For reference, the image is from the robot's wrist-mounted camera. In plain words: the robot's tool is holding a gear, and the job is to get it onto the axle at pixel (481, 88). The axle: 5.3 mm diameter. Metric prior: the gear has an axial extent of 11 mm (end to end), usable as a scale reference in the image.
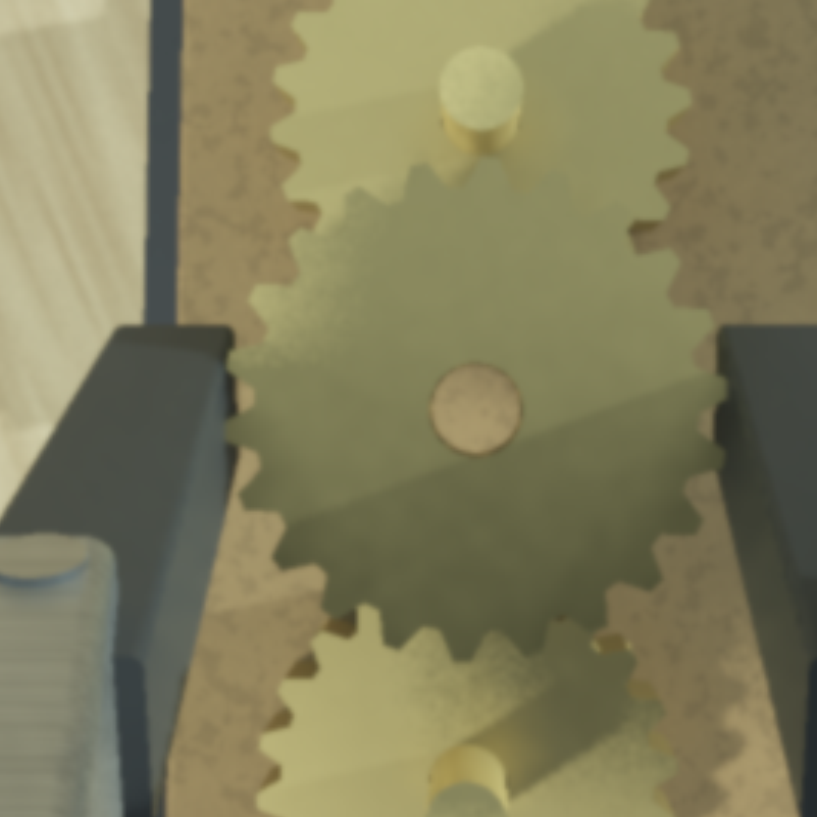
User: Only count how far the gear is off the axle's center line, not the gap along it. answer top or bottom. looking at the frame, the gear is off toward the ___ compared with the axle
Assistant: bottom
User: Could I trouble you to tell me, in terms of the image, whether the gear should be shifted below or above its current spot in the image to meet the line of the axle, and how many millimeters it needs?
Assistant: Above, 20.4 mm
